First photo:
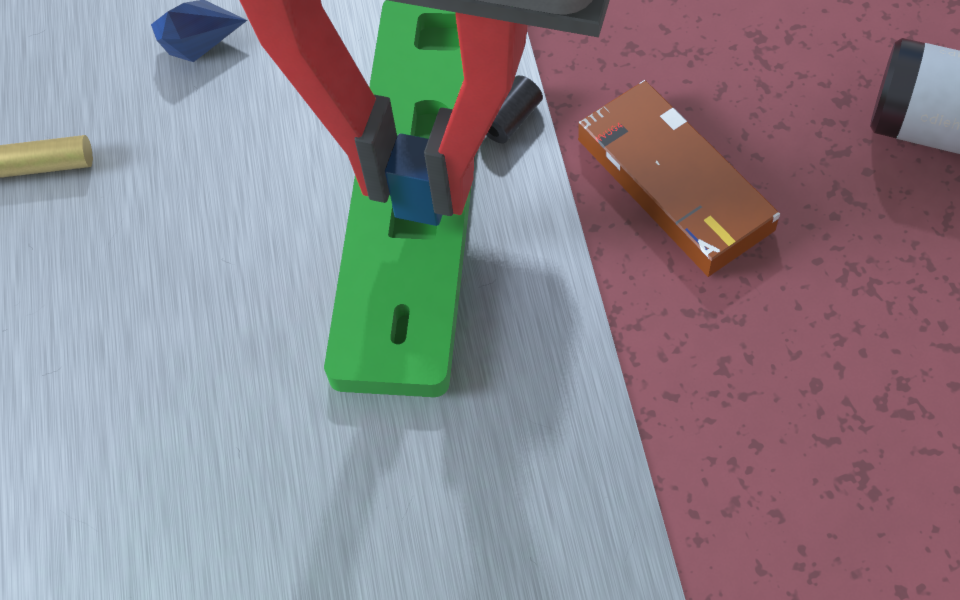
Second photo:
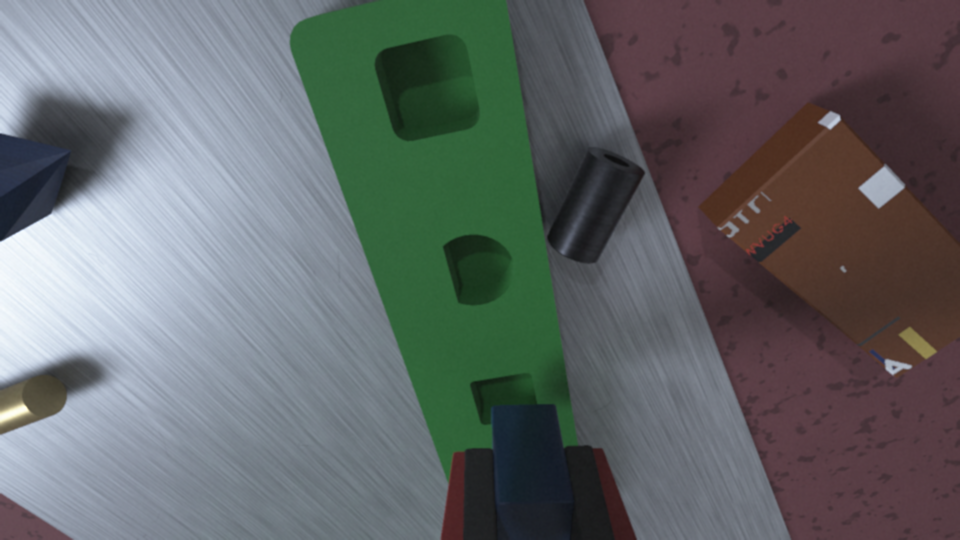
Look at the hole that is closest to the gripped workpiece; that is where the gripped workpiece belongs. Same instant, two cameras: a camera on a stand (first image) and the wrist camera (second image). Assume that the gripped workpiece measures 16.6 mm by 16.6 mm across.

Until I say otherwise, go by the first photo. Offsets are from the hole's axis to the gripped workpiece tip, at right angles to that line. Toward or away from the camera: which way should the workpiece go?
Away from the camera
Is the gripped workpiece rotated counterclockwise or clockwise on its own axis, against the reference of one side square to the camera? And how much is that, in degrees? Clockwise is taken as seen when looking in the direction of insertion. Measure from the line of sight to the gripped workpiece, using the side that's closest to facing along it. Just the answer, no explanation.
Clockwise, 25°
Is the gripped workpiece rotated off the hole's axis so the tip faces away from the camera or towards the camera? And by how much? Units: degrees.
0°
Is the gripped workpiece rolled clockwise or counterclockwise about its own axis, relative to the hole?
Clockwise
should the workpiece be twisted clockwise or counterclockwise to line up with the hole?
counterclockwise
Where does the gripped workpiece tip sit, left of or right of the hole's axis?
Right
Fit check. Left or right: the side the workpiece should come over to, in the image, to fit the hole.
Left
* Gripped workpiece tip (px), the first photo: (422, 202)
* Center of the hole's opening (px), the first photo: (414, 218)
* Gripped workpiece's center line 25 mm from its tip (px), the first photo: (415, 162)
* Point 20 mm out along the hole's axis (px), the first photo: (408, 187)
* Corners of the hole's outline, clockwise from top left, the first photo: (393, 197), (440, 199), (435, 239), (387, 237)
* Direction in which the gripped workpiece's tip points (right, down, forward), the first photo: [0.06, 0.47, 0.88]
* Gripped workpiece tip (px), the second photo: (523, 426)
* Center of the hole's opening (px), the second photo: (505, 399)
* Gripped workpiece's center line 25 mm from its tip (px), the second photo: (532, 512)
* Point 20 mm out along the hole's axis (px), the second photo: (509, 457)
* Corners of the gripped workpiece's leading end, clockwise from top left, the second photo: (491, 404), (556, 402), (553, 447), (492, 449)
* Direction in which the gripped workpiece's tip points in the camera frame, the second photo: [-0.01, -0.51, 0.86]
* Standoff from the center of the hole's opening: 11 mm
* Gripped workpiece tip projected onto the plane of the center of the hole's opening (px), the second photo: (520, 397)
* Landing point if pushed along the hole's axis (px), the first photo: (425, 218)
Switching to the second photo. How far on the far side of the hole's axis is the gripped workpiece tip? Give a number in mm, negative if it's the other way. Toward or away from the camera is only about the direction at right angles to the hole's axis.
0
